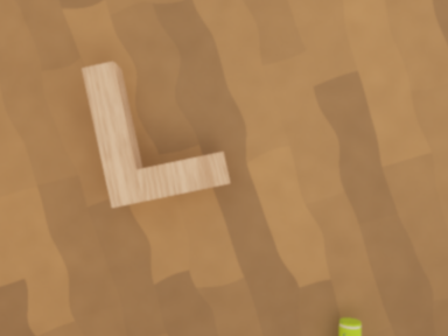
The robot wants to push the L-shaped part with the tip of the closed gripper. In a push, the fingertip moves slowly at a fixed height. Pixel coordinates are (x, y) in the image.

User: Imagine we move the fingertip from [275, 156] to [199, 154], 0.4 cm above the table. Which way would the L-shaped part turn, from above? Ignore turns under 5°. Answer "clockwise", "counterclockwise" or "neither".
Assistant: neither
